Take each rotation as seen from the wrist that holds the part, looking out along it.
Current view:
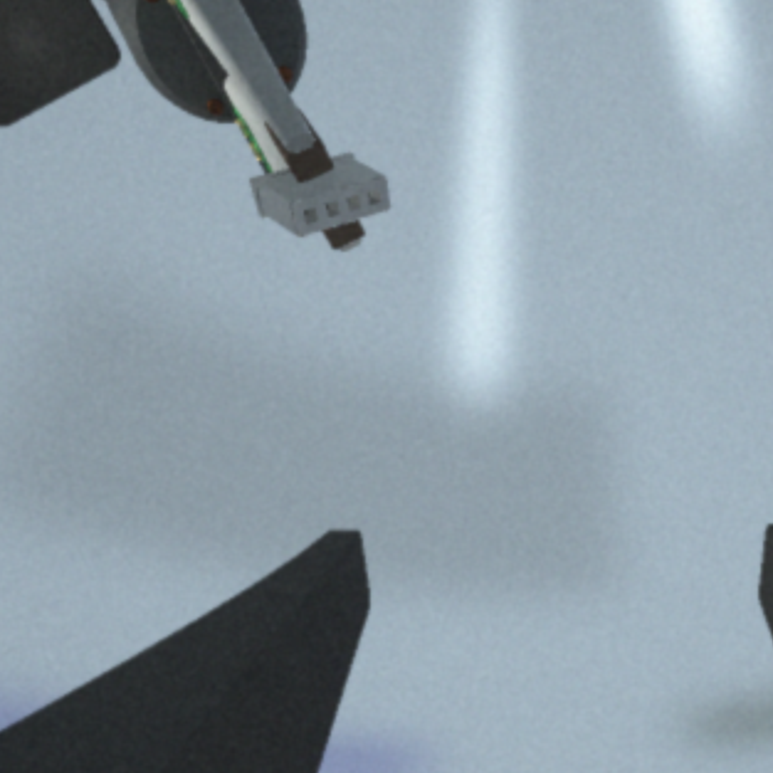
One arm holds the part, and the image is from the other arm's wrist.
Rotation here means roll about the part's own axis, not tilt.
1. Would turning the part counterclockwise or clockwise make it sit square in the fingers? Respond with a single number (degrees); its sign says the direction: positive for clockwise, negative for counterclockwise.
+17
